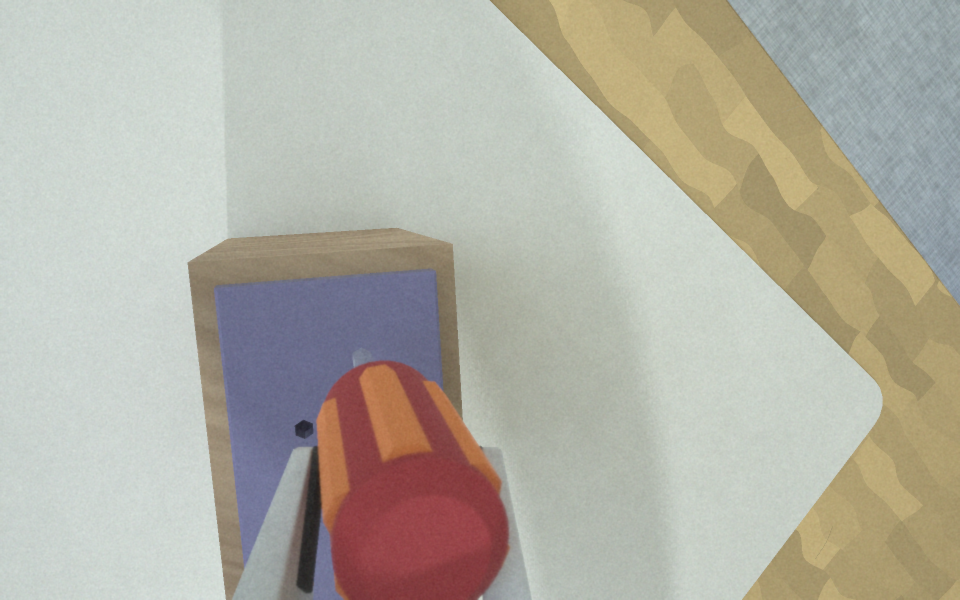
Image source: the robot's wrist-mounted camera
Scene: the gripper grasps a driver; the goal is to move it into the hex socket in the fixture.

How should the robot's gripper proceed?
Twist the driver 3 degrees anticlockwise, as seen from its rear end. Move the driver 13.3 mm to the left and 19.7 mm toward the bottom of the picture. Then slide it straight in.
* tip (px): (361, 357)
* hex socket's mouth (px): (304, 429)
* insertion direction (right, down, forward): [-0.25, -0.14, 0.96]
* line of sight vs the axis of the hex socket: 18 degrees
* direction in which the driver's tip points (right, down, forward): [-0.24, -0.17, 0.96]

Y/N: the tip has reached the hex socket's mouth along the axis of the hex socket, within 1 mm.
no
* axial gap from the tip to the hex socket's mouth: 11.1 mm
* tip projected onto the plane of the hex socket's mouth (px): (357, 347)
